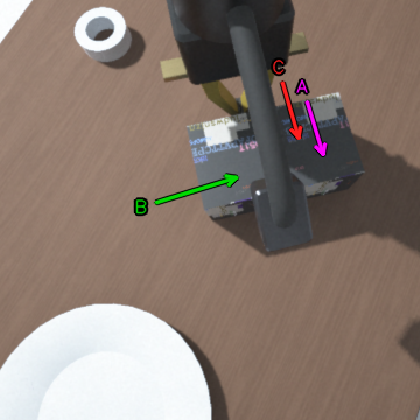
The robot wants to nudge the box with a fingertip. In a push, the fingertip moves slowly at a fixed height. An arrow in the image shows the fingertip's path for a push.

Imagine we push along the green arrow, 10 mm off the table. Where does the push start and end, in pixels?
From (156, 202) to (236, 177)

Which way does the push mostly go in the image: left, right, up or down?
right

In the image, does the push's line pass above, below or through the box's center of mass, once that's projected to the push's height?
Through it

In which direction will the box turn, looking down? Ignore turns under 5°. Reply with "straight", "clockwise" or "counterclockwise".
straight
